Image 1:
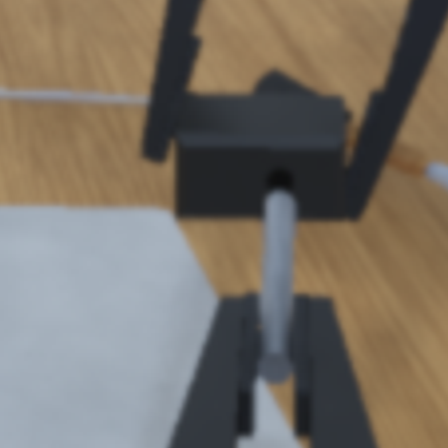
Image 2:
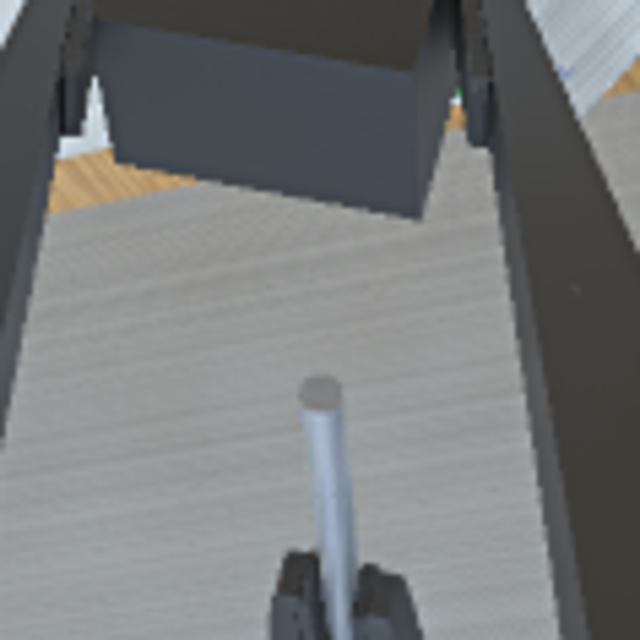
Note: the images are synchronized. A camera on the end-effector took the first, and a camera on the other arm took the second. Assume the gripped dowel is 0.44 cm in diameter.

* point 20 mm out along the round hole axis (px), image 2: [336, 268]
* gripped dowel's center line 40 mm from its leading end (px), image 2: [342, 591]
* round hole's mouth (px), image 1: [280, 181]
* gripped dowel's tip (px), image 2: [321, 393]
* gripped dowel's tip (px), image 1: [280, 205]
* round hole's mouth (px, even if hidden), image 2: [323, 142]
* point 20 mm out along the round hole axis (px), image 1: [279, 232]
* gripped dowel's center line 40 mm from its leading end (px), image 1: [275, 338]
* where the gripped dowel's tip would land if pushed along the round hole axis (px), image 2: [299, 217]
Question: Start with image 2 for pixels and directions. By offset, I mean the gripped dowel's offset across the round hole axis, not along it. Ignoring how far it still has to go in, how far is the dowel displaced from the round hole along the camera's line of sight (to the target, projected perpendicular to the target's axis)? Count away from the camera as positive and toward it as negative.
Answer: -8 mm
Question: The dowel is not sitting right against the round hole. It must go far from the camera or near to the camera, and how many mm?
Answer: Far from the camera, by 8 mm.
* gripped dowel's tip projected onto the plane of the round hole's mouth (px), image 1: [281, 134]
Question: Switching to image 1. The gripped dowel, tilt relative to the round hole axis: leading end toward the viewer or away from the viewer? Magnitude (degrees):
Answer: 0°
